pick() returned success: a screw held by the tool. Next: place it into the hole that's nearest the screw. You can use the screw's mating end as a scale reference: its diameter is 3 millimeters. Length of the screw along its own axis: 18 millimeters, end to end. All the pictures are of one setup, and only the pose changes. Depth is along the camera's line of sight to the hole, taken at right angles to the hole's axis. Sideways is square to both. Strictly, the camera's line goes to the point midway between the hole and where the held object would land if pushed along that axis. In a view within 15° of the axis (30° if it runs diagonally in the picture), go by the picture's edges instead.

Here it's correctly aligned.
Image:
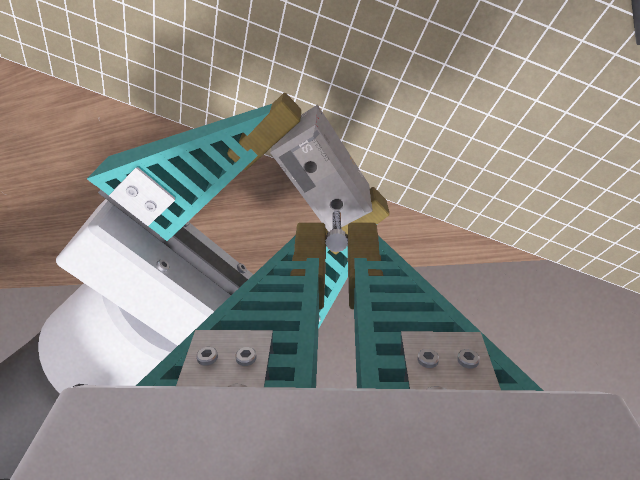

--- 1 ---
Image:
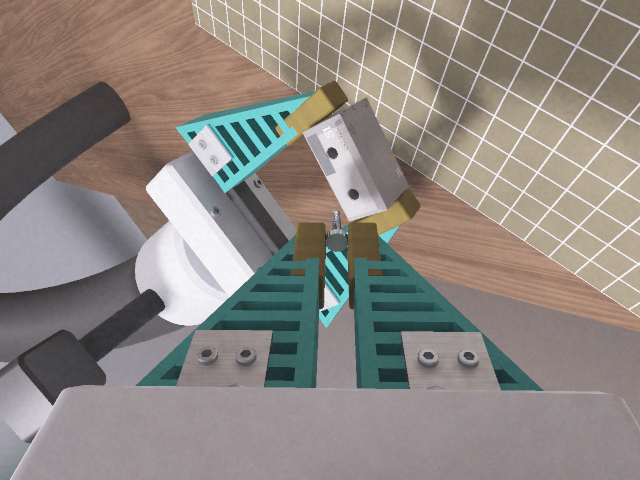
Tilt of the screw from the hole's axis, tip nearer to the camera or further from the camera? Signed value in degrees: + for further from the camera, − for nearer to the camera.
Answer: 19.4
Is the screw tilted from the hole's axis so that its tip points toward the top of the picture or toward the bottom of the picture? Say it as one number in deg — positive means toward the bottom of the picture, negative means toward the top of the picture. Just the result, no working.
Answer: -21.9
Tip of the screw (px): [336, 213]
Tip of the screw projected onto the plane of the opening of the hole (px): [356, 195]
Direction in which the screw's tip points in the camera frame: [0.03, -0.56, 0.83]

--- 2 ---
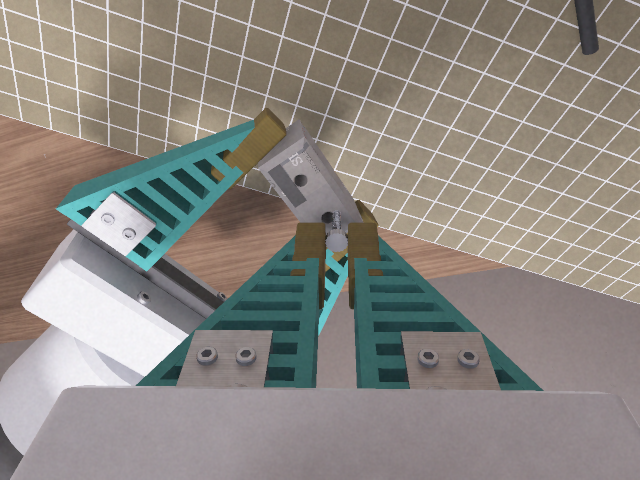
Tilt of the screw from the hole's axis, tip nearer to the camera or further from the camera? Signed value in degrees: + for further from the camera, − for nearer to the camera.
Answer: -1.7
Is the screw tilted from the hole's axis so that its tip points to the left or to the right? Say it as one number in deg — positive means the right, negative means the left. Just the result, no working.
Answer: 9.3
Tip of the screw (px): [336, 213]
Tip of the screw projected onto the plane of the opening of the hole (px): [336, 213]
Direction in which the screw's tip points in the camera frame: [0.03, -0.56, 0.83]

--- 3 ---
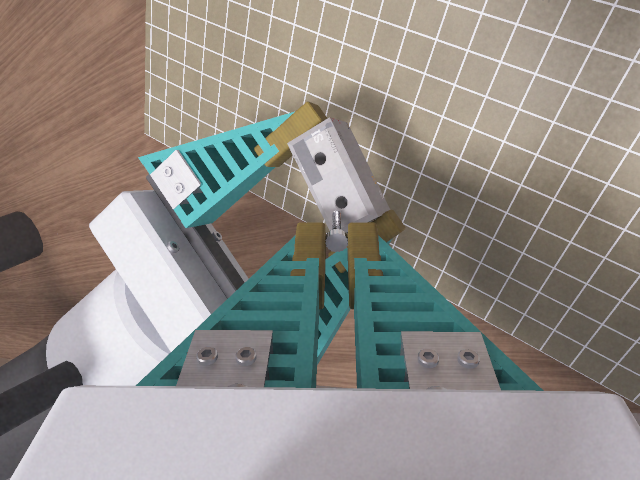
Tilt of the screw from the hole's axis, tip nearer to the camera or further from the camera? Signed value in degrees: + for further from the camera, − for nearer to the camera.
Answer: 10.5
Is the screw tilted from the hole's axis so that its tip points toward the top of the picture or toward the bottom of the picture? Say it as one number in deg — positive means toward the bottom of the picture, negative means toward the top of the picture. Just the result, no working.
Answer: -28.9
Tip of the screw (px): [336, 213]
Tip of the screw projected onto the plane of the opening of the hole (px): [338, 213]
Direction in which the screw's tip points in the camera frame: [0.03, -0.56, 0.83]

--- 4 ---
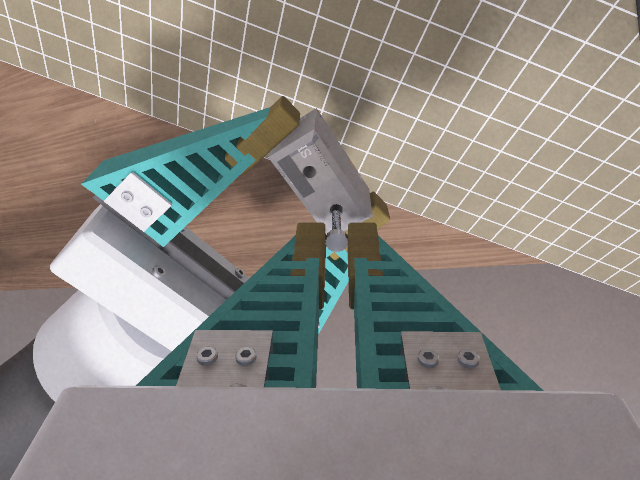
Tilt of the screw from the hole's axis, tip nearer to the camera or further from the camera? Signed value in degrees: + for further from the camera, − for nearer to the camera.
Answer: -0.1
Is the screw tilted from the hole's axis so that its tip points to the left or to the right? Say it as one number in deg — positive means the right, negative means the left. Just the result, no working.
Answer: -0.4
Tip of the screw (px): [336, 213]
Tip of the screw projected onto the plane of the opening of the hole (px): [336, 210]
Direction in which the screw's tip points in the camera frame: [0.02, -0.56, 0.82]
